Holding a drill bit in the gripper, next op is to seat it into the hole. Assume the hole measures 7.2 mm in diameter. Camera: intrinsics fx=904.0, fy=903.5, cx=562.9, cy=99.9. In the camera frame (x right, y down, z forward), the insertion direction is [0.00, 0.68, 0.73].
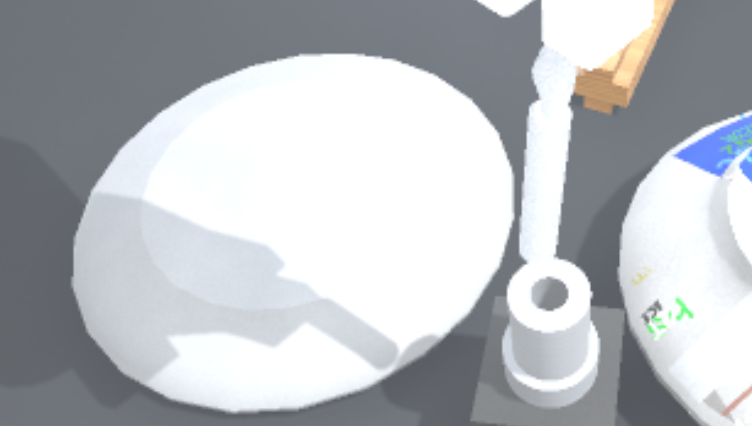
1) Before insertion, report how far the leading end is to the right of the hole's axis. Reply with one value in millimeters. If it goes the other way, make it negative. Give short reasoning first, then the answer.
Leading end at (537, 251), hole at (549, 293)
Gap along the axis ≈ 14.4 mm
Pushed straight in, it lands at (539, 294)
Its miss has a component of 10.1 px to the left
Scale that way ≈ 5.36 px/mm
Offset = 10.1 / 5.36 = 1.9 mm
So: -1.9

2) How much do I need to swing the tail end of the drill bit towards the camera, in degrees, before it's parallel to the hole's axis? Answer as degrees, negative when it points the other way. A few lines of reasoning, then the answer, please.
Leading end at (537, 251)
30 mm back along its center line: (548, 128)
If it were straight, that would be at (532, 140)
The difference has a component of 12.6 px further from the camera
At about 4.99 px/mm, that's 12.6 / 4.99 = 2.5 mm
Its tail end leans asin(2.5 / 30) = 5° that way, so its leading end points nearer to the camera
So: 5

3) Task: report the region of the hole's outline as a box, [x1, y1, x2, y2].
[530, 277, 568, 310]

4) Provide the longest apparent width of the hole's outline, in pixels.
38

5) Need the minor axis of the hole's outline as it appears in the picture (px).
33

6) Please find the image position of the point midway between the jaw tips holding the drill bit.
(556, 7)

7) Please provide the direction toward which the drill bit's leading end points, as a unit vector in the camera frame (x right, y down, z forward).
[-0.08, 0.74, 0.67]

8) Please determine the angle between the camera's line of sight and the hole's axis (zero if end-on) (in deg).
31

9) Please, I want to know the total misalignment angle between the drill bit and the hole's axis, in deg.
7
